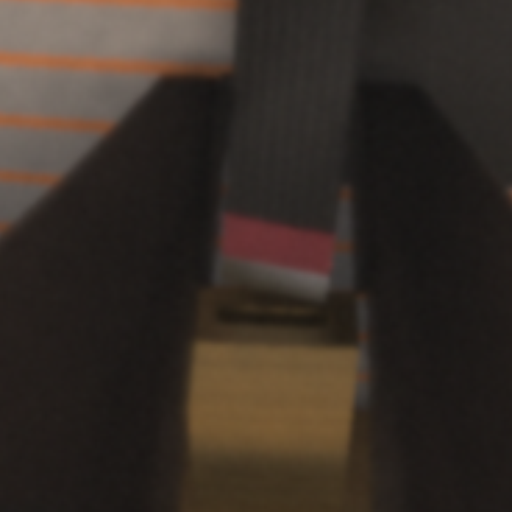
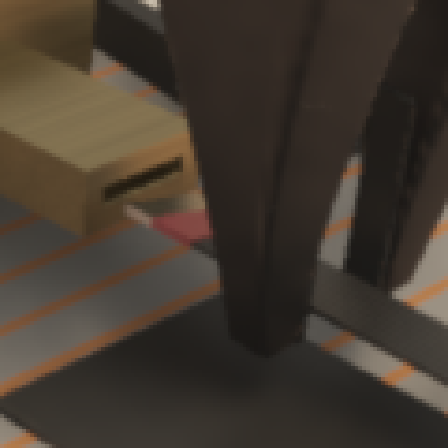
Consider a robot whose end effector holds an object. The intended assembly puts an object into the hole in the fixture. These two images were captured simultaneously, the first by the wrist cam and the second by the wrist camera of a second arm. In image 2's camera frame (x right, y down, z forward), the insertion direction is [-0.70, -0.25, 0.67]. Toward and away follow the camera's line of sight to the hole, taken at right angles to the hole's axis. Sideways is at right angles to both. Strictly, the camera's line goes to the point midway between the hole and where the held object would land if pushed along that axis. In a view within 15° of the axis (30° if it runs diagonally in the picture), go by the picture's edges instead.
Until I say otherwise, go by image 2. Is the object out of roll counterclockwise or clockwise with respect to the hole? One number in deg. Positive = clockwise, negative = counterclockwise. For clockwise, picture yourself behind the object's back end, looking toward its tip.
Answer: 10
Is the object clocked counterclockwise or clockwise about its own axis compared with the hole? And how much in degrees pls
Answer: 10° clockwise
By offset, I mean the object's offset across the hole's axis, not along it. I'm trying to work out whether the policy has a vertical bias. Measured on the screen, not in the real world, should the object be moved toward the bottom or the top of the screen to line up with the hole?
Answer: Top
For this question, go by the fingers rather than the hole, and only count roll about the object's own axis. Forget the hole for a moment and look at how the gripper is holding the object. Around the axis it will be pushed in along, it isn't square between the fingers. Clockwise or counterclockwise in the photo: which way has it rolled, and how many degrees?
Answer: clockwise, 10 degrees
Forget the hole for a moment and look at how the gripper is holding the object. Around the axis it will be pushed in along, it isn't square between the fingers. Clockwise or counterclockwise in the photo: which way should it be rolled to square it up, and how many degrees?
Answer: counterclockwise, 10 degrees
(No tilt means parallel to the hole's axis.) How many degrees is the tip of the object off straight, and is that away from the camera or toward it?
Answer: 2°, away from the camera
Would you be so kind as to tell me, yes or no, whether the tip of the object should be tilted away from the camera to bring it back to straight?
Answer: No
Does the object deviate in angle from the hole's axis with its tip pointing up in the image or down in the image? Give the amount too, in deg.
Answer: 1° up
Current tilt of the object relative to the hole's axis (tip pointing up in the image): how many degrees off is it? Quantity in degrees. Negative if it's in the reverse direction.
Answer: 1
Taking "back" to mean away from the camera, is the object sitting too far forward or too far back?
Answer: too far back
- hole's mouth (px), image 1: [272, 317]
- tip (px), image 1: [273, 288]
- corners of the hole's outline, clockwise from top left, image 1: [216, 307], [329, 312], [329, 325], [215, 321]
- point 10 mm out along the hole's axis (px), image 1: [274, 252]
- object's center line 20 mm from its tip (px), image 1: [287, 146]
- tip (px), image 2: [161, 202]
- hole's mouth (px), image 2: [143, 180]
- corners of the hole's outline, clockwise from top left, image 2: [105, 188], [180, 157], [180, 173], [104, 204]
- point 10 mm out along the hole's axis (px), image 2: [210, 213]
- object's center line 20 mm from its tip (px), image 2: [297, 274]
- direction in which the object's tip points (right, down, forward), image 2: [-0.67, -0.26, 0.70]
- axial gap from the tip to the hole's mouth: 2.8 mm
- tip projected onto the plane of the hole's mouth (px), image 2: [142, 193]
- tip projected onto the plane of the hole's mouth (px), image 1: [273, 305]
